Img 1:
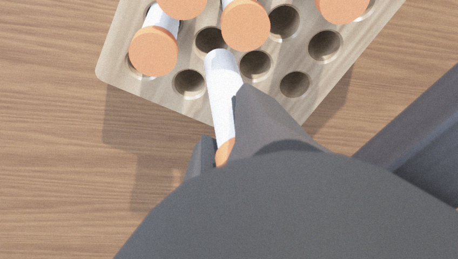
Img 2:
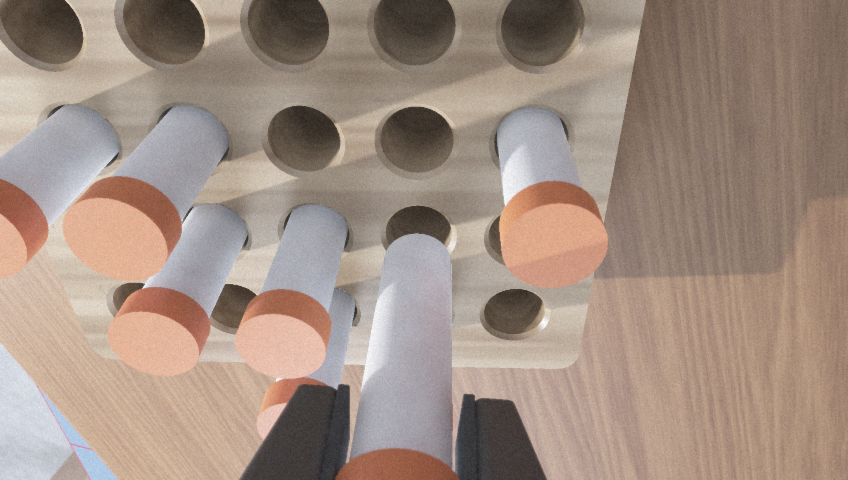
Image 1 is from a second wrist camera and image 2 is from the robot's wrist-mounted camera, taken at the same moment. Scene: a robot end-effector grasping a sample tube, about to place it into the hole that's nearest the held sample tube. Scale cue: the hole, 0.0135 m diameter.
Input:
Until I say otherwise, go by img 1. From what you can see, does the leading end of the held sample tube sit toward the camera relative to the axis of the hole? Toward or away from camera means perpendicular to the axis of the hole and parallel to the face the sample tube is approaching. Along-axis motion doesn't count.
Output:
no

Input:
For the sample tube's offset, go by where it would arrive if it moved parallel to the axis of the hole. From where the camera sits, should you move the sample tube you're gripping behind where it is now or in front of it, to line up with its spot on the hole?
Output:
In front

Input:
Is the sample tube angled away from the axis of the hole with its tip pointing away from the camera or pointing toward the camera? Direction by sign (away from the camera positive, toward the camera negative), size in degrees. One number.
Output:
-3.4

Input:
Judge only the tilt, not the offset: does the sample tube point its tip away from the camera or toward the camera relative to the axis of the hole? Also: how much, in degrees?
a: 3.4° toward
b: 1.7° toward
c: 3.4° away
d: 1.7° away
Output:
a
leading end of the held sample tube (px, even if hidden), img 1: x=219, y=62
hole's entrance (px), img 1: x=211, y=44
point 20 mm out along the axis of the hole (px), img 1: x=212, y=67
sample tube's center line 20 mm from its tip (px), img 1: x=226, y=91
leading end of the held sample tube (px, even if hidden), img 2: x=417, y=260
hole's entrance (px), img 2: x=418, y=236
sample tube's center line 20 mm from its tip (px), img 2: x=412, y=327
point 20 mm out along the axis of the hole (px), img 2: x=413, y=302
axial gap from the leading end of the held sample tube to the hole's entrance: 12.0 mm
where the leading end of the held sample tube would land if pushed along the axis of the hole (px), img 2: x=420, y=223
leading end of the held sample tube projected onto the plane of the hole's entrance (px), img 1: x=218, y=49
